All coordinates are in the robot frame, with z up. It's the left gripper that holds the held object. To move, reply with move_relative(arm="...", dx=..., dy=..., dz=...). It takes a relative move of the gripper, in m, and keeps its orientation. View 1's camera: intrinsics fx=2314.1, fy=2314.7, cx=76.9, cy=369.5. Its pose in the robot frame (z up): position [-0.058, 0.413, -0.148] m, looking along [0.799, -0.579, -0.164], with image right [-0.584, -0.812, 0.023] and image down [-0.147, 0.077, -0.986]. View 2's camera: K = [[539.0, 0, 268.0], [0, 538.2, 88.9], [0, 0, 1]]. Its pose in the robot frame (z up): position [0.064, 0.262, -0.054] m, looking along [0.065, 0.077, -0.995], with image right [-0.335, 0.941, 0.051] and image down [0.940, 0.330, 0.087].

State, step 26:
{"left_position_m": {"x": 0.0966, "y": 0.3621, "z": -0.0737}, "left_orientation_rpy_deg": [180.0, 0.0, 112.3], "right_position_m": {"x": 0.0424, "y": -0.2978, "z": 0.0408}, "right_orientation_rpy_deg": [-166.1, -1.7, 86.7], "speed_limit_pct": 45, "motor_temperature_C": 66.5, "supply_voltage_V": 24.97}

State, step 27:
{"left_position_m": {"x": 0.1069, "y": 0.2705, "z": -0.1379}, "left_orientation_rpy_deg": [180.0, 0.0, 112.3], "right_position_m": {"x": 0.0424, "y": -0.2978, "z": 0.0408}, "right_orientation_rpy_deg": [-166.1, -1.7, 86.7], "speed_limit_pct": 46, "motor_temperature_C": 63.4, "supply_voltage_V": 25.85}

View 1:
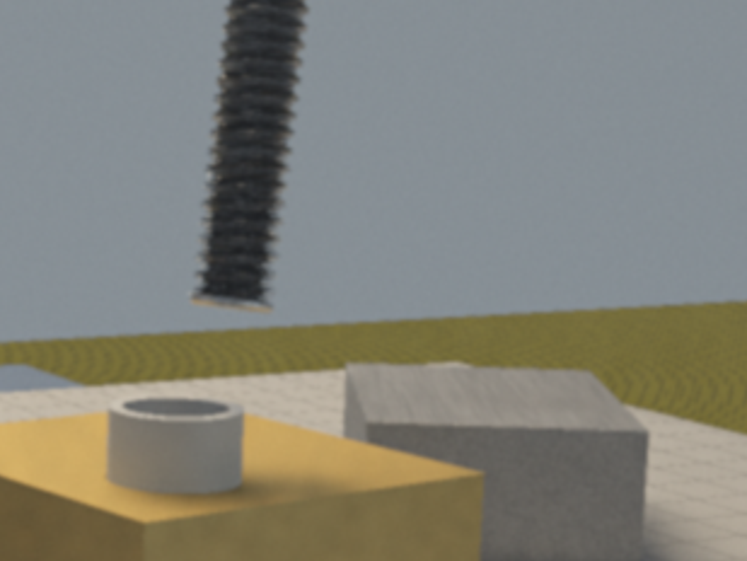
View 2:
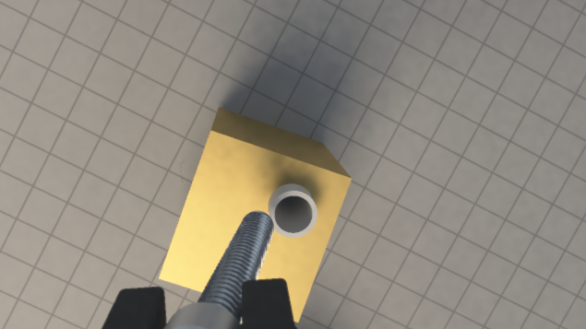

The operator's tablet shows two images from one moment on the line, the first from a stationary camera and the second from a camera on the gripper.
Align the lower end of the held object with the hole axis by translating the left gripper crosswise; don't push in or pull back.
move_relative(arm="left", dx=-0.0031, dy=0.0085, dz=0.0000)
